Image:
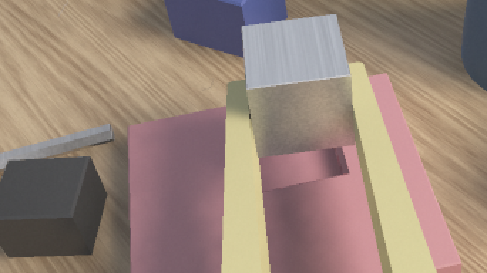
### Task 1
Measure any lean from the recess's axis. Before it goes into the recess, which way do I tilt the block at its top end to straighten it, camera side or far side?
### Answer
Camera side

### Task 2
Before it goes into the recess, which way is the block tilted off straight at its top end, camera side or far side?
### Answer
Far side

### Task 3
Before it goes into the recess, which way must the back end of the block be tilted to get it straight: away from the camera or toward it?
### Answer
The back end must be tilted 3° toward the camera.

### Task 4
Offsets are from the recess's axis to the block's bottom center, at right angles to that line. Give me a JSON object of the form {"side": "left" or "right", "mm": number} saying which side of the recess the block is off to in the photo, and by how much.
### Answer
{"side": "right", "mm": 3.6}

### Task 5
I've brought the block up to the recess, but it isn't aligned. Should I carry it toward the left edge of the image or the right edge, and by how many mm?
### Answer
The left edge, 3.6 mm

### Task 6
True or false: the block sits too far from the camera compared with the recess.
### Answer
False

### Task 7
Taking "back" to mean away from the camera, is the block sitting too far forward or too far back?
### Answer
too far forward

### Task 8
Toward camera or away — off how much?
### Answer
6.8 mm toward the camera.

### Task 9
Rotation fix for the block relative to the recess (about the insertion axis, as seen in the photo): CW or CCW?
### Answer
CCW

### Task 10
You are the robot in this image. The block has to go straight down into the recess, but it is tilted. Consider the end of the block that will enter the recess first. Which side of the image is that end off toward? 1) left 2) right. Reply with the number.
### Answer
1

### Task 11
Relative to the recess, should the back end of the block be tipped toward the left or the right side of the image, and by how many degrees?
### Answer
Toward the left side, 2 degrees
